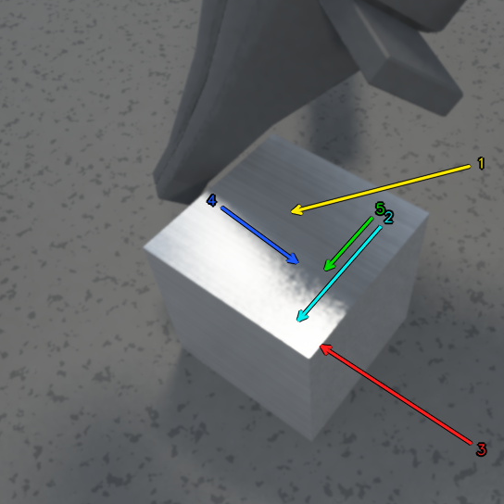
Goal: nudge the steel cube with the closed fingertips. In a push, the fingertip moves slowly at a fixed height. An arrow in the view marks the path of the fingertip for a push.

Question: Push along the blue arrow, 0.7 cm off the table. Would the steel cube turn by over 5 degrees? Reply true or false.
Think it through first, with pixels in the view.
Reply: The push goes from [222, 207] to [296, 262].
In the view, it goes mostly right.
The center of mass is at [292, 287]. Projected to the push's height, it's at [294, 320].
The push's line passes above the center of mass.
Pushing right, above the center of mass, turns it clockwise.
Answer: true
